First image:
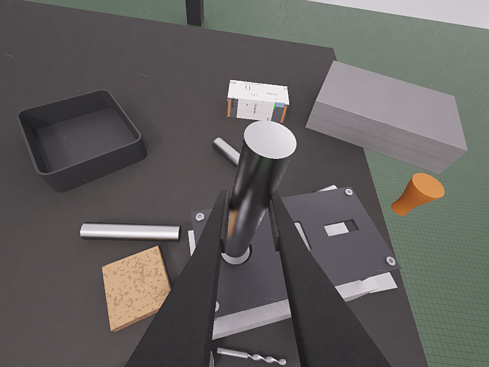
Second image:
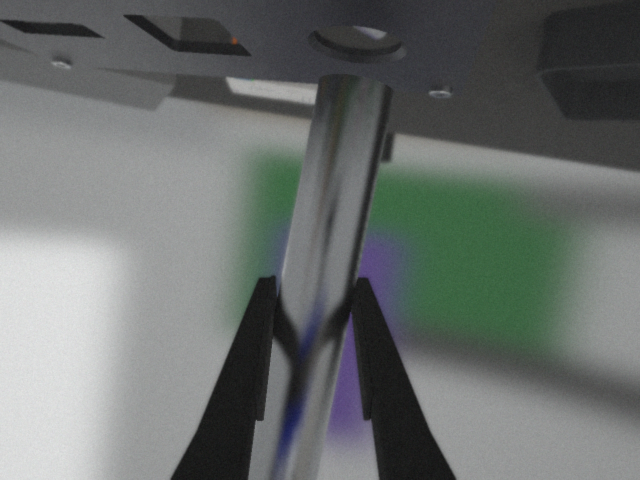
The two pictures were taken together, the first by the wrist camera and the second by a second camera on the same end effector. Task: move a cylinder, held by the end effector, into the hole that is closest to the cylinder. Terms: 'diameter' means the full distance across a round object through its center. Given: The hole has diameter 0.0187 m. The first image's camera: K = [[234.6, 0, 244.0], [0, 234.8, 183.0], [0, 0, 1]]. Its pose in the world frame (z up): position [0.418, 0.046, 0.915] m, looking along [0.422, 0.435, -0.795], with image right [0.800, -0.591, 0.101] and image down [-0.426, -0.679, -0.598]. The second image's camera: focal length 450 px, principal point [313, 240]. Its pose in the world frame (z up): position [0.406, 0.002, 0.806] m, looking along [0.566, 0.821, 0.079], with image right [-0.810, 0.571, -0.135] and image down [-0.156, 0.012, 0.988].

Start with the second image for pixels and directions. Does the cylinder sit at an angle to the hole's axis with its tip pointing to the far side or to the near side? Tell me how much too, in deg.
1° to the far side
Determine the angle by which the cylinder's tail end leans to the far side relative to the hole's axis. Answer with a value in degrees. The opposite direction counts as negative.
-1
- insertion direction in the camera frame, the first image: [-0.10, 0.60, 0.80]
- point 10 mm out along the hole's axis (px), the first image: [236, 242]
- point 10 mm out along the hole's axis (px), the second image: [350, 94]
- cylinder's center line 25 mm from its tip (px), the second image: [333, 203]
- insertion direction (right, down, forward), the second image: [0.13, -0.99, -0.08]
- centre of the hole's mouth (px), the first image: [235, 248]
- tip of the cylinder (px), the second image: [356, 87]
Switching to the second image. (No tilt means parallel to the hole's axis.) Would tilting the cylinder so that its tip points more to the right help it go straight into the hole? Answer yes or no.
no
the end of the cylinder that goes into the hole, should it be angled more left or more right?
left
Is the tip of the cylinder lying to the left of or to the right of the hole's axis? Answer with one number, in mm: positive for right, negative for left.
1.0
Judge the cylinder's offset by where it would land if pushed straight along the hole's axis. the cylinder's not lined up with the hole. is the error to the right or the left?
to the right
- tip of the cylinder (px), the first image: [234, 244]
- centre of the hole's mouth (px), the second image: [357, 46]
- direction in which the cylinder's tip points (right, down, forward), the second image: [0.19, -0.98, -0.06]
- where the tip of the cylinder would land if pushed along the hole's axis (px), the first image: [233, 249]
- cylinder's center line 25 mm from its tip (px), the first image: [240, 226]
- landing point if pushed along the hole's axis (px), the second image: [362, 46]
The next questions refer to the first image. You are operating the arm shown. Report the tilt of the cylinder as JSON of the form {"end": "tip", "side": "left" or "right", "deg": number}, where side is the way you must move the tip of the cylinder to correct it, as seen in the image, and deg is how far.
{"end": "tip", "side": "right", "deg": 3}
